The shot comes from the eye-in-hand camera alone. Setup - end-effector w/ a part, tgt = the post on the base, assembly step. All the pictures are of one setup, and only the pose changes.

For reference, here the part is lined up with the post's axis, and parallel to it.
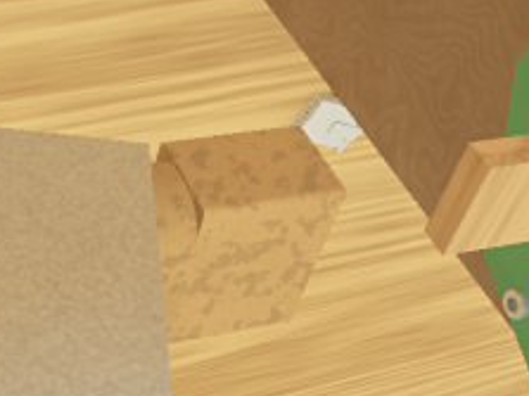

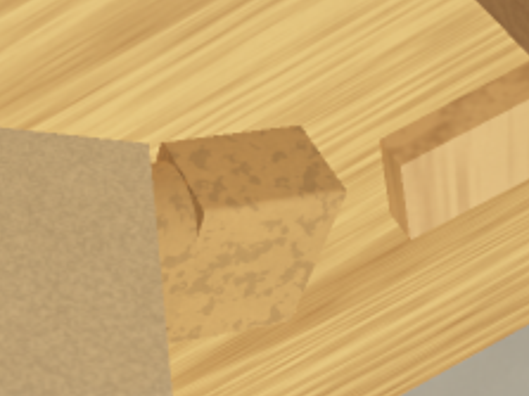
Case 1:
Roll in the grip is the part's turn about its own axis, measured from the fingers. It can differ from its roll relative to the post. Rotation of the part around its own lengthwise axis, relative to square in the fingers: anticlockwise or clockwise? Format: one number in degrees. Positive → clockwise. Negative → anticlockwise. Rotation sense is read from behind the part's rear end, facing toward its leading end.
0
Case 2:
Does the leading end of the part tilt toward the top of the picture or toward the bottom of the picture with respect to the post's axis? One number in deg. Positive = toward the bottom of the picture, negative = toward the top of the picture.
16
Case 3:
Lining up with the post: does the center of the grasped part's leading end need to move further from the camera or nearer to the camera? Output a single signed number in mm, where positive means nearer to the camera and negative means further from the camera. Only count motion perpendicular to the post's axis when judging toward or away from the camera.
-1
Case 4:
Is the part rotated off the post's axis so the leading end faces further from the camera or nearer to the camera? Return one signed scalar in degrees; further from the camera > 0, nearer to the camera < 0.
23

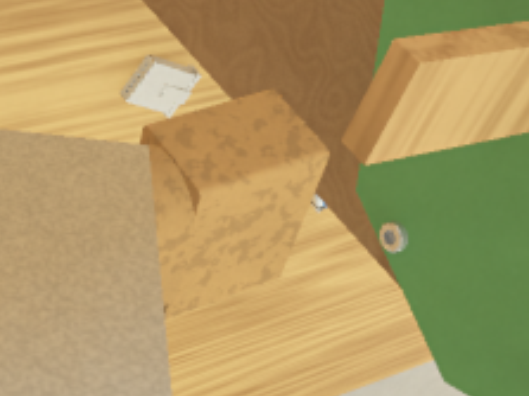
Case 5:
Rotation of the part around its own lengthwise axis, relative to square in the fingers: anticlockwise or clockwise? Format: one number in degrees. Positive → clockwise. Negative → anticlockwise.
2
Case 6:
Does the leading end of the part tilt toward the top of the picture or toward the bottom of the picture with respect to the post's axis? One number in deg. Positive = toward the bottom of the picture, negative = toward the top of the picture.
-6
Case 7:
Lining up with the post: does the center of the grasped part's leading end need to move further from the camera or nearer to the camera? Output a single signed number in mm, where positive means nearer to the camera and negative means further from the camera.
10
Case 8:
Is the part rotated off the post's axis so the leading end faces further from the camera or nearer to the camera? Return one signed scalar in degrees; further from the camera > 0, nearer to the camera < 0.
-6

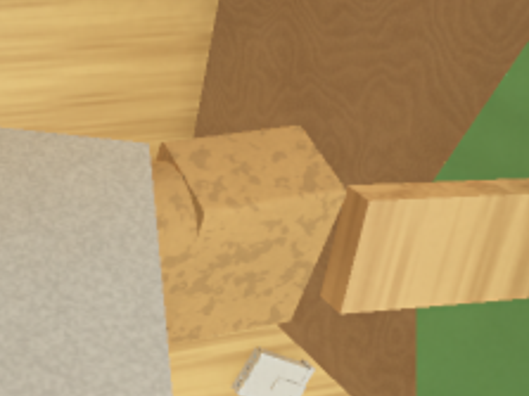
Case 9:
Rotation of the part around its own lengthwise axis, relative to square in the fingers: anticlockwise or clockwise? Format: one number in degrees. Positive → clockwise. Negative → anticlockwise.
0
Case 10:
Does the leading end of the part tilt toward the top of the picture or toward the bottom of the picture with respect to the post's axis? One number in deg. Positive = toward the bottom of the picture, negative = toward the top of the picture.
-5
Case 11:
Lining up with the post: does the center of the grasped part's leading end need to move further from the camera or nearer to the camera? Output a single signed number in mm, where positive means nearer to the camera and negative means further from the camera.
-2
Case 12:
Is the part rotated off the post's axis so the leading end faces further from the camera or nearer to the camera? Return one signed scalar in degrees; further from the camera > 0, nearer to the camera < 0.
-3

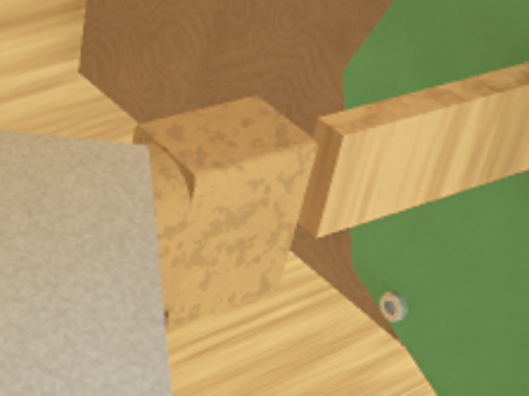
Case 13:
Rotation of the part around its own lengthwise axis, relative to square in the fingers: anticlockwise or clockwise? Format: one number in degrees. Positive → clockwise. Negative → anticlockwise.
-8
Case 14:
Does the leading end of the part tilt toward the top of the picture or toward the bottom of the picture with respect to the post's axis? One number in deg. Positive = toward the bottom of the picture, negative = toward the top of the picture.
0
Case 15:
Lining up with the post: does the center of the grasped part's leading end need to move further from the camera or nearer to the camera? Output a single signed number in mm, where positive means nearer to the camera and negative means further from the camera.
0
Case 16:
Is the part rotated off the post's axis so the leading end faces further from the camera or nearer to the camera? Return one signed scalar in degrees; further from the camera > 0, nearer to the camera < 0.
0

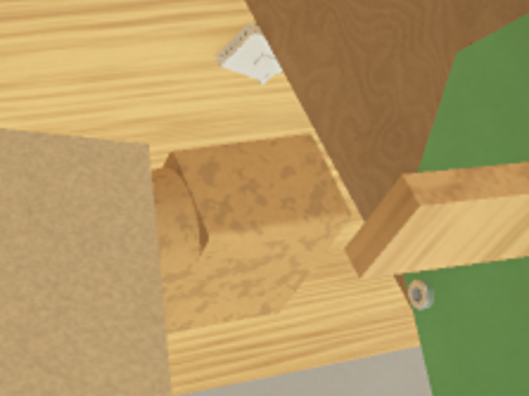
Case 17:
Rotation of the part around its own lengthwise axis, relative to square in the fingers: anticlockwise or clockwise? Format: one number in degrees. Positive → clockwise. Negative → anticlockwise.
12
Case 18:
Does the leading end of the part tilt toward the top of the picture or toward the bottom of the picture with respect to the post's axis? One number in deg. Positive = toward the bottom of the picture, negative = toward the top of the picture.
-2
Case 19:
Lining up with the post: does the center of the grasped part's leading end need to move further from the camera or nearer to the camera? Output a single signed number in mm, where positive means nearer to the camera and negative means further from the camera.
1
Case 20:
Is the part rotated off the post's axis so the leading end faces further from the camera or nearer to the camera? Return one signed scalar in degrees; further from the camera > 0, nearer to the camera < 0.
-4

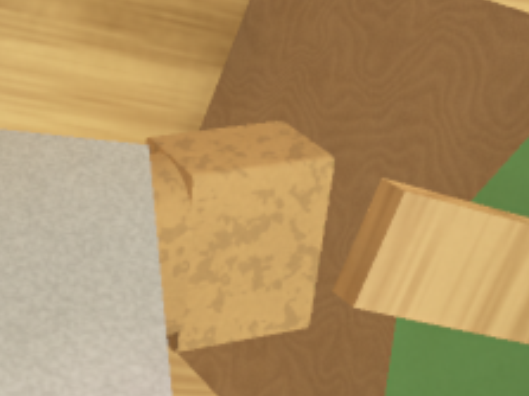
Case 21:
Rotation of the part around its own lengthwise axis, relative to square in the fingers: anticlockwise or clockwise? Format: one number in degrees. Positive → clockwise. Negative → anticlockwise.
-19
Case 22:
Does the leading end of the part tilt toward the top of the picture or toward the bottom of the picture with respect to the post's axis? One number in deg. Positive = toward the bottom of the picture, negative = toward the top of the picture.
-20
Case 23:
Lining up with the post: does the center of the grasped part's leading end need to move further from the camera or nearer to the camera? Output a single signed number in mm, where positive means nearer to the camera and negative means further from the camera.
2
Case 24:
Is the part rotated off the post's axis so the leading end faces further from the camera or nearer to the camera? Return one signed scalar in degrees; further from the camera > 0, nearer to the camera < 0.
-4

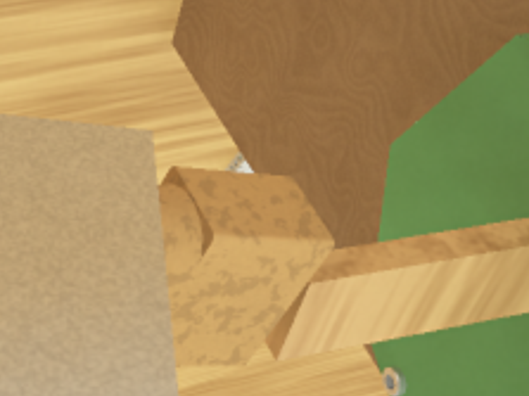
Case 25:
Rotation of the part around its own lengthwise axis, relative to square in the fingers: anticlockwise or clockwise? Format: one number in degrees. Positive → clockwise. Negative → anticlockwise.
0
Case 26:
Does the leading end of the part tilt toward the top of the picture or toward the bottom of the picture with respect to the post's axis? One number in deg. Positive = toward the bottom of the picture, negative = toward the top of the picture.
9
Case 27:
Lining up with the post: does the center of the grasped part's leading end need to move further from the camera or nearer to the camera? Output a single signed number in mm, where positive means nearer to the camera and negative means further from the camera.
-6
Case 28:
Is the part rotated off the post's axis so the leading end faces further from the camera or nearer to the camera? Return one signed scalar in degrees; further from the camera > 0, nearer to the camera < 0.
13
